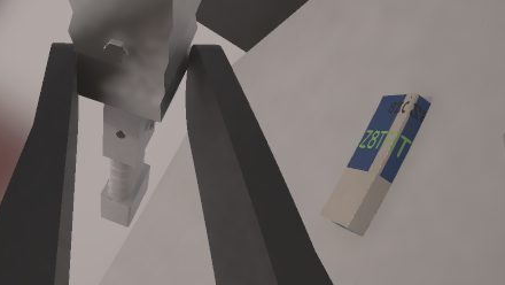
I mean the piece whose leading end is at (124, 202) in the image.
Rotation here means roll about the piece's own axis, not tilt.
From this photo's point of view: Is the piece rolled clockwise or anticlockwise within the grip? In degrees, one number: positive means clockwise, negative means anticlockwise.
+24
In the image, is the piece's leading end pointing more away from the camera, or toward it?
Away
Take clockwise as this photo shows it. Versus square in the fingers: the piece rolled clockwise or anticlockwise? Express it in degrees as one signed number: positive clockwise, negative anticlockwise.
+24
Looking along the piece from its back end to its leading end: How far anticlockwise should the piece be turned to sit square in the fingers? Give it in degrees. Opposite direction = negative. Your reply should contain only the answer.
+24
